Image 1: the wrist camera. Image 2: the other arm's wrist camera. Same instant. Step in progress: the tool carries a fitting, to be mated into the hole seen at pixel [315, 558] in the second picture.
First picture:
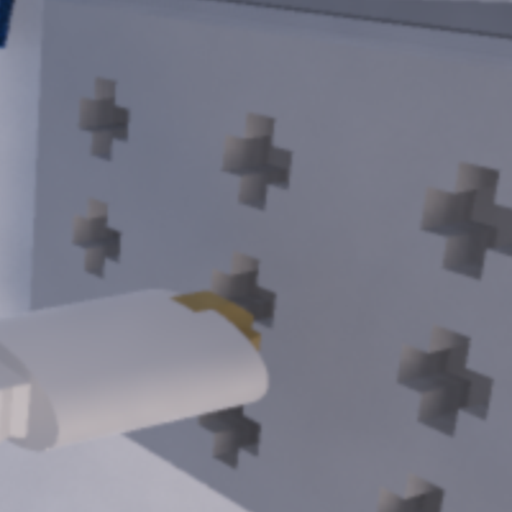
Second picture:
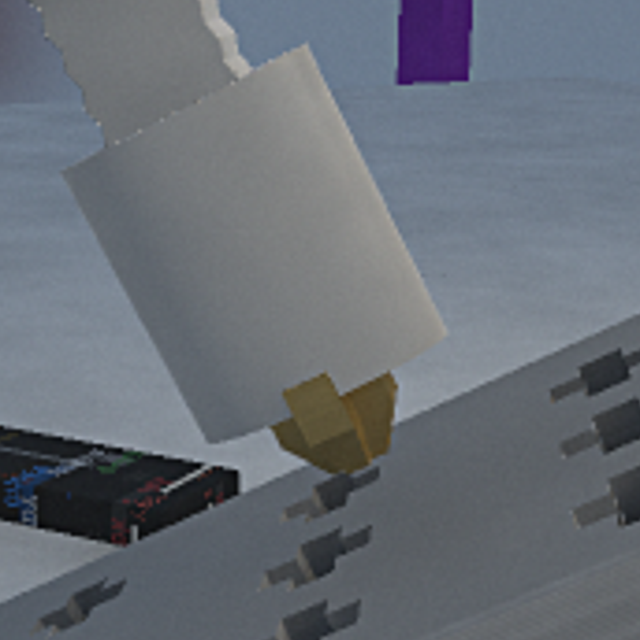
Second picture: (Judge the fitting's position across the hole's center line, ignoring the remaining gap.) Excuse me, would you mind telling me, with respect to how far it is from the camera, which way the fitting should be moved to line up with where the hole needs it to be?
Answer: Farther from the camera
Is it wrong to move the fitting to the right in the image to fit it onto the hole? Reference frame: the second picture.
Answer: Yes
